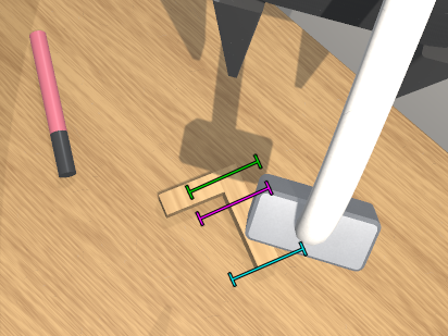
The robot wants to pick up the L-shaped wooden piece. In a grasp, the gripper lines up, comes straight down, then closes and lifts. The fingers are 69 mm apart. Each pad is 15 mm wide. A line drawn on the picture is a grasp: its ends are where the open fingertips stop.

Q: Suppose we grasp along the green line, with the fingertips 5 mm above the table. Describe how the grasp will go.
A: A finger hits the L-shaped wooden piece on the way in.
